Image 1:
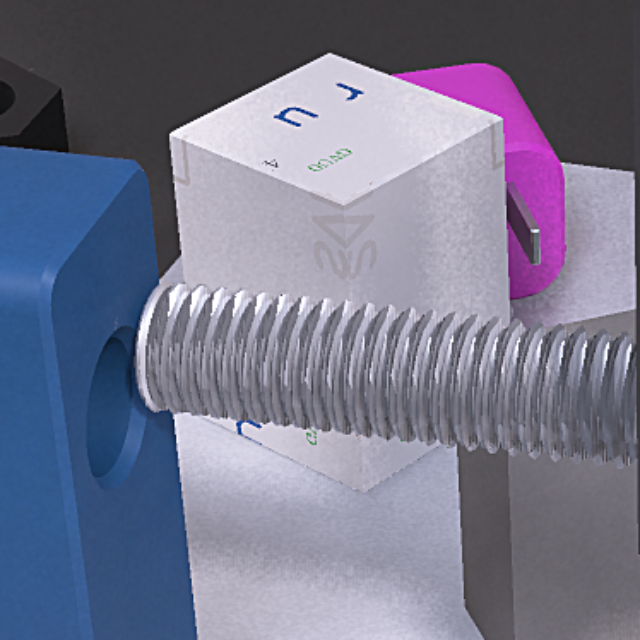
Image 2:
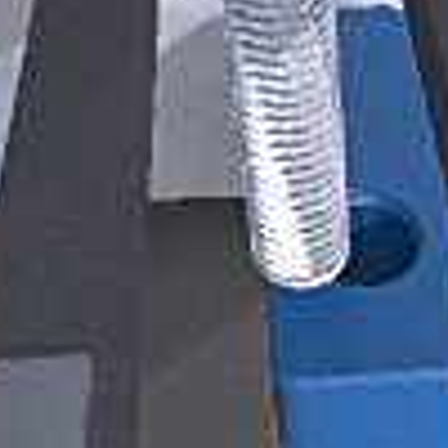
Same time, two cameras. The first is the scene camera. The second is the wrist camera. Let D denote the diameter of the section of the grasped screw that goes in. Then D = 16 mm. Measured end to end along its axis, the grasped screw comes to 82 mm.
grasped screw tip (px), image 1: (157, 345)
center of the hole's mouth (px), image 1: (118, 408)
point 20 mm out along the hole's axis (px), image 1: (281, 428)
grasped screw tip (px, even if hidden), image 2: (300, 250)
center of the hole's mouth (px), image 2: (364, 237)
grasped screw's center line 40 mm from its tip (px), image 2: (283, 61)
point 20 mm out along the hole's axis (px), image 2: (360, 148)
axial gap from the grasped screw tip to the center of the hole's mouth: 1.1 mm
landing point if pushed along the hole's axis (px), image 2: (301, 255)
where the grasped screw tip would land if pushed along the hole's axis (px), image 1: (148, 344)

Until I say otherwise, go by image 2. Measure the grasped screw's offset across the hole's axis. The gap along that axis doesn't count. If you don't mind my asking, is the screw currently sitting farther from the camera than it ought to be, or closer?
closer

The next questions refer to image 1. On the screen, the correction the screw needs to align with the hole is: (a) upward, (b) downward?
(b) downward

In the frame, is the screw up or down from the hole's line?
It's up from the line in the frame.
